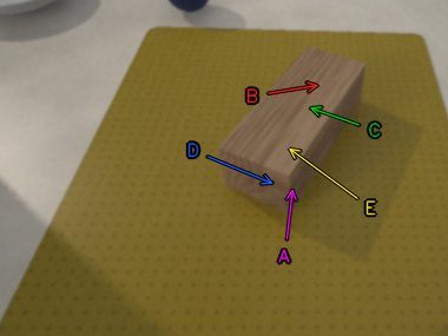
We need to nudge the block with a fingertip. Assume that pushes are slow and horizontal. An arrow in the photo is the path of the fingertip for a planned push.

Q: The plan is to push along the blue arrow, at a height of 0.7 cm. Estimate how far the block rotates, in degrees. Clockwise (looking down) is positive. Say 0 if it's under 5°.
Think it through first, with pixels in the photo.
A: The push goes from [207, 156] to [271, 183].
In the photo, it goes mostly right.
The center of mass is at [300, 120]. Projected to the push's height, it's at [300, 133].
The push's line passes below the center of mass.
Pushing right, below the center of mass, turns it counterclockwise.
Answer: -26
